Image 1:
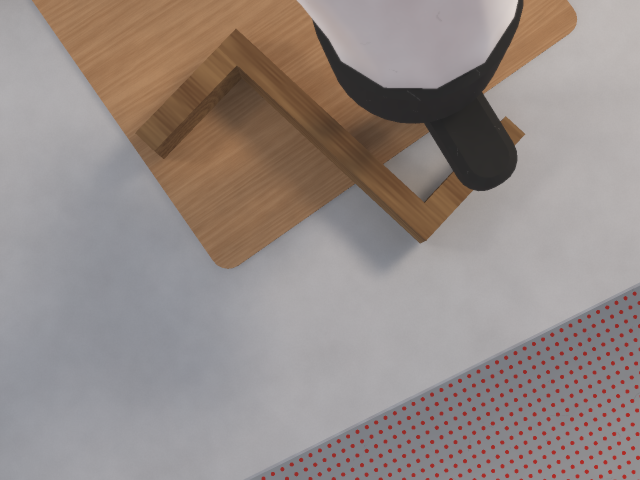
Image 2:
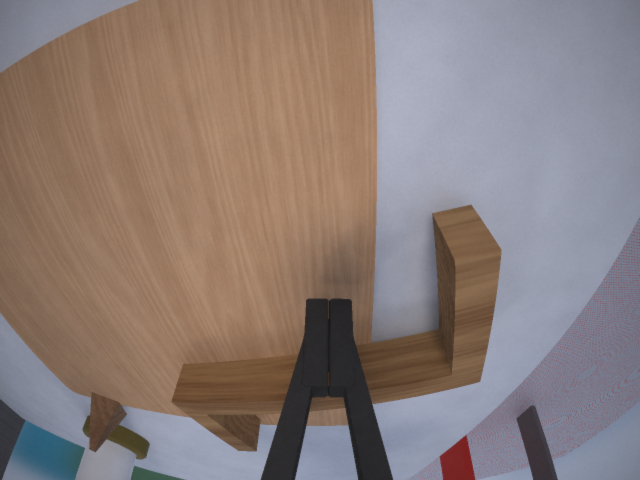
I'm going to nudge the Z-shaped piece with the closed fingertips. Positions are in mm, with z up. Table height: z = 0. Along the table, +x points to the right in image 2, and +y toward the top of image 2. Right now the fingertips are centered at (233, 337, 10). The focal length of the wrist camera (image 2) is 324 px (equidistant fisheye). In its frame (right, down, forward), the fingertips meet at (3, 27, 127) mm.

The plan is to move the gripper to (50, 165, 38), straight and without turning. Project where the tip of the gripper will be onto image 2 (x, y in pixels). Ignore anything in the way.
(117, 443)

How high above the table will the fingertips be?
38 mm

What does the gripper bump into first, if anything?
The Z-shaped piece
